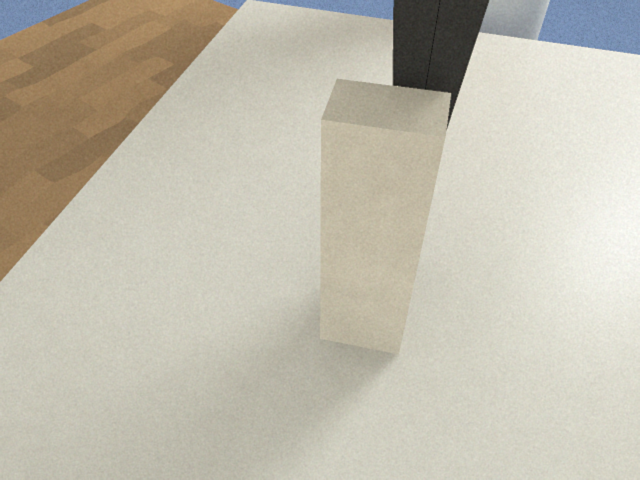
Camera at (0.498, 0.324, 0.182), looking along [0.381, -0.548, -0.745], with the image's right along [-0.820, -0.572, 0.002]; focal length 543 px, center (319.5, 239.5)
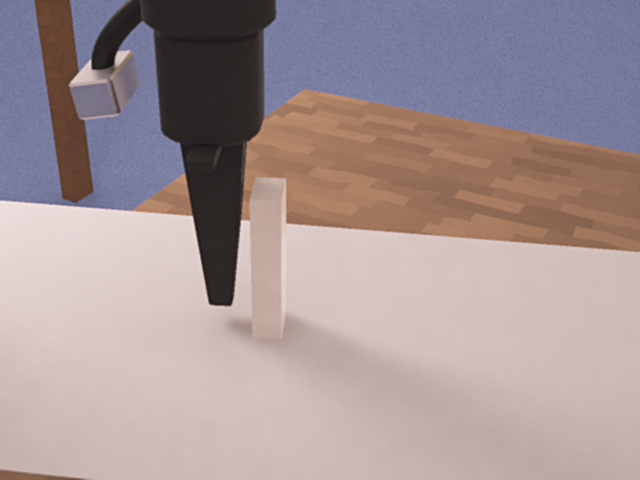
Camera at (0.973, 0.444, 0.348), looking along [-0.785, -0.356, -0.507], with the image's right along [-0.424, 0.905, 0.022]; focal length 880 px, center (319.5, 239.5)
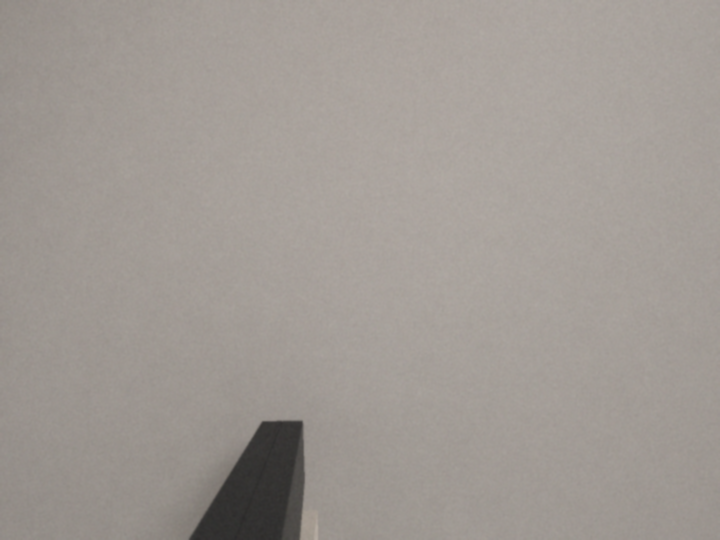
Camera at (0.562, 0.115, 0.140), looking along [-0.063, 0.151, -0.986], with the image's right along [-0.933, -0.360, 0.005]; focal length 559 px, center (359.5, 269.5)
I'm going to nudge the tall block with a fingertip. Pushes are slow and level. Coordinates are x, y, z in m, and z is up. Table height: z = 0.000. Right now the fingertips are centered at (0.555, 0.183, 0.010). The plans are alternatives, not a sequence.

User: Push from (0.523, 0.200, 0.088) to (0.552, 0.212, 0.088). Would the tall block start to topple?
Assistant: Yes

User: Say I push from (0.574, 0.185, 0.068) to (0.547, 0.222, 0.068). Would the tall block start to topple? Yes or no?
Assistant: Yes
